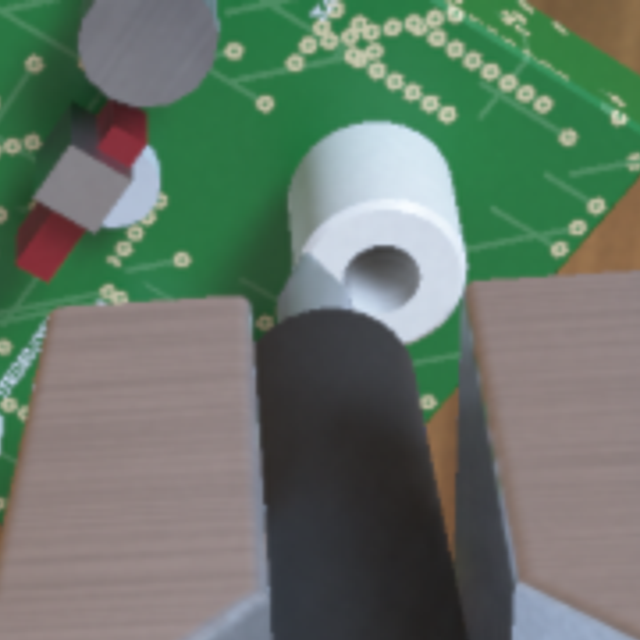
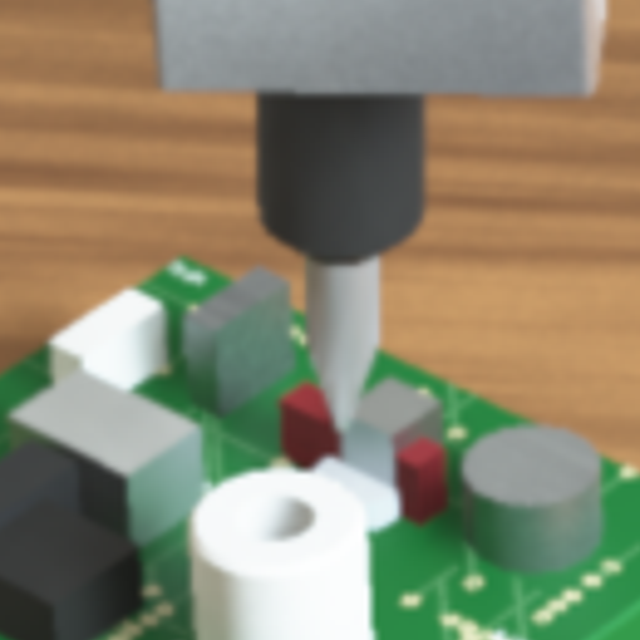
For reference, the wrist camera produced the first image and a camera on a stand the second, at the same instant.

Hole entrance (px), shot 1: (381,279)
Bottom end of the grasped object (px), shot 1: (306,257)
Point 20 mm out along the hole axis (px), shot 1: (407,472)
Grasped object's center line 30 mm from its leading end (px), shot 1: (348,546)
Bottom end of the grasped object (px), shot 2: (342,428)
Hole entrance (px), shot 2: (276,518)
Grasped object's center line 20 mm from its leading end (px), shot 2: (340,129)
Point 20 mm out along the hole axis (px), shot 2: (258,214)
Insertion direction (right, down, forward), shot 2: [0.05, 0.87, 0.50]
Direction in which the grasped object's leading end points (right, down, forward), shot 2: [0.01, 0.86, 0.52]
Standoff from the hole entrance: 3 mm
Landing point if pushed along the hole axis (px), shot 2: (345,472)
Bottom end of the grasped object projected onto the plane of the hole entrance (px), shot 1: (303,231)
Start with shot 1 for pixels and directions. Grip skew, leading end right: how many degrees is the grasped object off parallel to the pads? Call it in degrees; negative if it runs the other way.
-1.1
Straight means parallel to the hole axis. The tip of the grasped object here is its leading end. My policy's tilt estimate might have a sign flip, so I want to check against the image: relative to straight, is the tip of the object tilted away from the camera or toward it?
The tip is tilted away from the camera.
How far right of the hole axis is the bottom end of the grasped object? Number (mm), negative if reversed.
-4
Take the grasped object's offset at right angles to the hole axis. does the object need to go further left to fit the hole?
no
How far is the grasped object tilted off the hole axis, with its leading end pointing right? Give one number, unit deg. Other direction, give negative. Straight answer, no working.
-1.3
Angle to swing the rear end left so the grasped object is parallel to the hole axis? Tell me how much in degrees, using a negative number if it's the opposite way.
1.3
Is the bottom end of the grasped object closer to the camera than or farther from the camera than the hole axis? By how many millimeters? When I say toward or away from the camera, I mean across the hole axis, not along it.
Closer, 4 mm
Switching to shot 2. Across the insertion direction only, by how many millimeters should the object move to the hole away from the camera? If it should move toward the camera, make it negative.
-4 mm
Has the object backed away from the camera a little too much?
Yes
